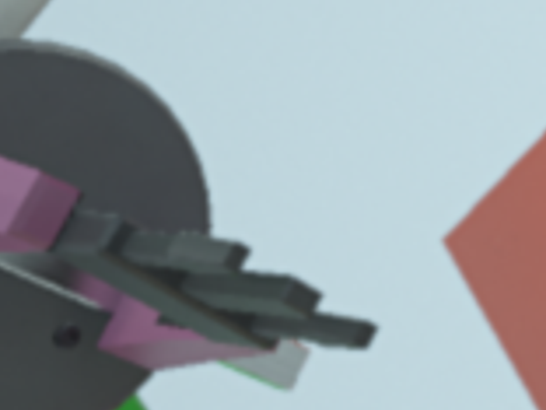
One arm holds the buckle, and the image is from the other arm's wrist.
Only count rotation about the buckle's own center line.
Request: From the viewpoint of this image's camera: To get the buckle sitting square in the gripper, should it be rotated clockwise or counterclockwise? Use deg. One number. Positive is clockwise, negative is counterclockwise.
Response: -5

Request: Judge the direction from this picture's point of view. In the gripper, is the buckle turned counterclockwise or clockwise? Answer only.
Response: Clockwise
